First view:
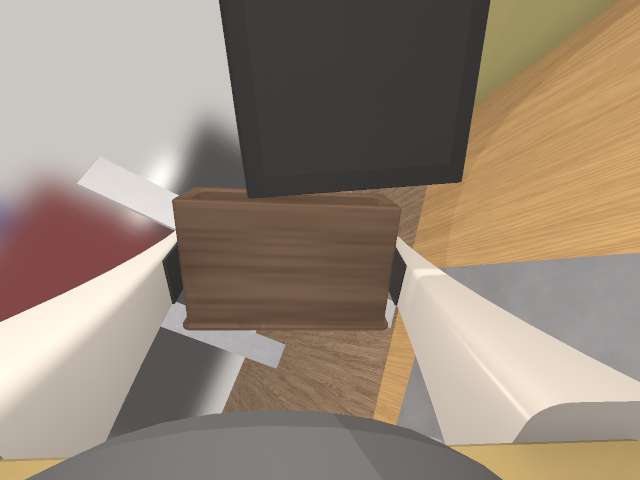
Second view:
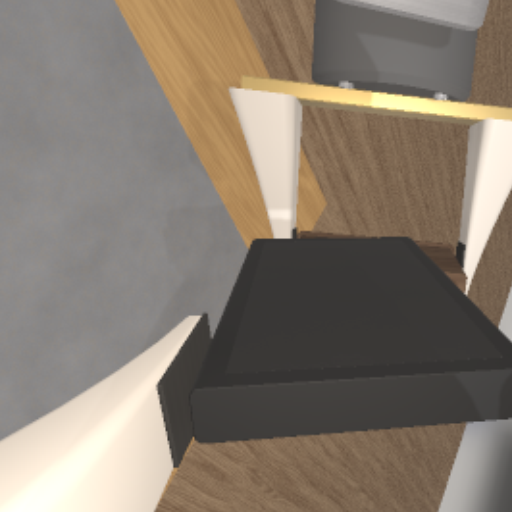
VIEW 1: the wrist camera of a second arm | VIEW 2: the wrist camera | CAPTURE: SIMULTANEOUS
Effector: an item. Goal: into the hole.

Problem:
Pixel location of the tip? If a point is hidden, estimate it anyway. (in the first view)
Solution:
(355, 186)

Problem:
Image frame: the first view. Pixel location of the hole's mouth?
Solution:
(291, 196)

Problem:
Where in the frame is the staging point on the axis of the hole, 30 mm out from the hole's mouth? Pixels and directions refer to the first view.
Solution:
(293, 94)

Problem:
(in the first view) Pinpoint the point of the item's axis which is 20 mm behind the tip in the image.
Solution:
(356, 103)

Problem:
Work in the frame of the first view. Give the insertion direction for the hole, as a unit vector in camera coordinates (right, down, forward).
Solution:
[-0.05, 0.94, 0.35]

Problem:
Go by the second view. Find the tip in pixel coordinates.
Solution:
(334, 251)

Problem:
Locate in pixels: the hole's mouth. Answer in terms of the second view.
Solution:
(377, 294)

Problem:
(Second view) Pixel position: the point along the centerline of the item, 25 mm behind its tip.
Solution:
(338, 267)

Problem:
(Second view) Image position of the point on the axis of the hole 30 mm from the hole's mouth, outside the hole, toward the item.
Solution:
(380, 323)

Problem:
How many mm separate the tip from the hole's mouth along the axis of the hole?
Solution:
7.1 mm

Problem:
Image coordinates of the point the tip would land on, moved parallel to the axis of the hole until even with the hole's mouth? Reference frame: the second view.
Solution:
(334, 246)

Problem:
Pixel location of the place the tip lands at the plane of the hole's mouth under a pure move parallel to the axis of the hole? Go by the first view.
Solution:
(353, 212)

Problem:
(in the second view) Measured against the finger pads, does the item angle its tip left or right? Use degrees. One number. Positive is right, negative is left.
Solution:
-8

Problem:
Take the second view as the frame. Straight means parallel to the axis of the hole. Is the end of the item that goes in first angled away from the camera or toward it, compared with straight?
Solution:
away

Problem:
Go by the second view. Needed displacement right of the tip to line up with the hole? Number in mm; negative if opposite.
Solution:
16.4

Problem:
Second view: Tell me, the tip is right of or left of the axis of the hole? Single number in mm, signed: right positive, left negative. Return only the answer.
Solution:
-16.4

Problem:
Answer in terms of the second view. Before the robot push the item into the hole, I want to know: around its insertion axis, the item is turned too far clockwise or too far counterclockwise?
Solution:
Too far counterclockwise

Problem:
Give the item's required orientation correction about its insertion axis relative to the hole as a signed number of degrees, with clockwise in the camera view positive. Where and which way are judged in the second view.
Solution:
5°

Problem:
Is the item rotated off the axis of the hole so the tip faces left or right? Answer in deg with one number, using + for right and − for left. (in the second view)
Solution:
-6

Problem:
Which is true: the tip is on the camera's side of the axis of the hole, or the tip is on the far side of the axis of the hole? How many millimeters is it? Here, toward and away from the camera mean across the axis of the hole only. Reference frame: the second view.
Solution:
18.3 mm to the camera's side

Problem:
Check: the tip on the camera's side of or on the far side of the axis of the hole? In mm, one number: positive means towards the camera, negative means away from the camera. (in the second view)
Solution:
18.3

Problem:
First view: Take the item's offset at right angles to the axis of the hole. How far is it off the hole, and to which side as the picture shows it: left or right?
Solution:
18.7 mm to the right

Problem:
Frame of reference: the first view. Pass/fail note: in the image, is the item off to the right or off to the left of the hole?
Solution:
Off to the right

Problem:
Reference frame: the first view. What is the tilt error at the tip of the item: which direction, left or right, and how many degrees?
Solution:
Right, 5°
